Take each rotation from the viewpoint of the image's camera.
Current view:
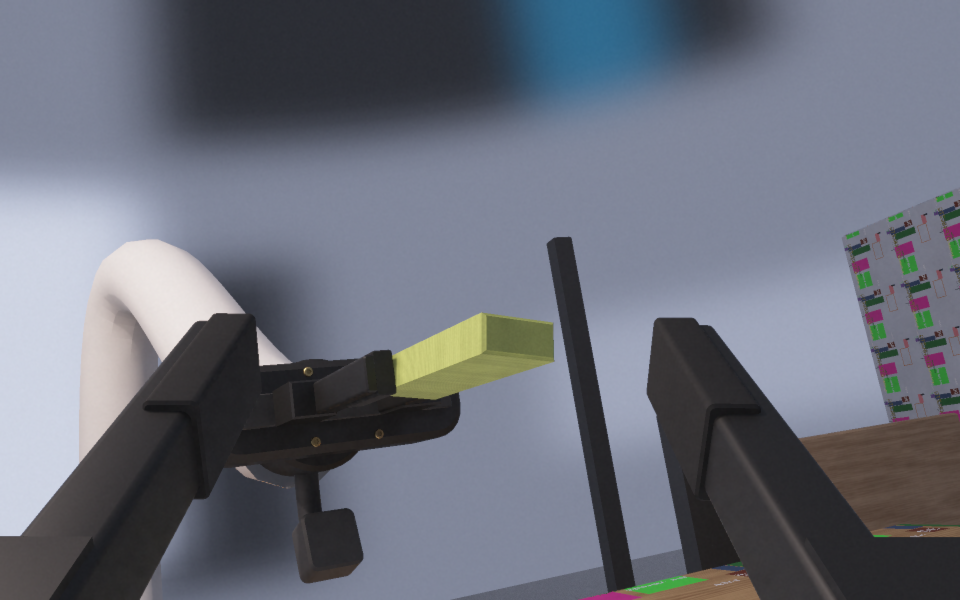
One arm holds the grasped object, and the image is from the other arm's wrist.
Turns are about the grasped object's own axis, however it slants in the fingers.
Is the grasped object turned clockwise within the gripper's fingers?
Yes
